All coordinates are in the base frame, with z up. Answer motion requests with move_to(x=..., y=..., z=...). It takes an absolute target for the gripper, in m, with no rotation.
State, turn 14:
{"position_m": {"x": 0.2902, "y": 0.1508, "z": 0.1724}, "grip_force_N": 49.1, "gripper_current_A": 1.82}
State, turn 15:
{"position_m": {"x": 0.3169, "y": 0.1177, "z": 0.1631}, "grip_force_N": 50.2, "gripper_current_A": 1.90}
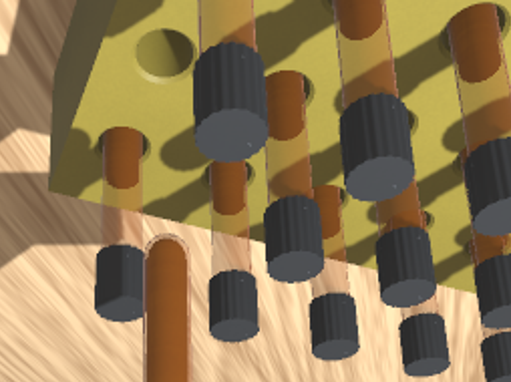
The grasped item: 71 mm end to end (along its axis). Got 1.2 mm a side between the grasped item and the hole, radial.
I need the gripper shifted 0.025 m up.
move_to(x=0.3169, y=0.1177, z=0.1881)
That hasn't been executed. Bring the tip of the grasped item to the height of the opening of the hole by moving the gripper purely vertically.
move_to(x=0.3169, y=0.1177, z=0.1281)
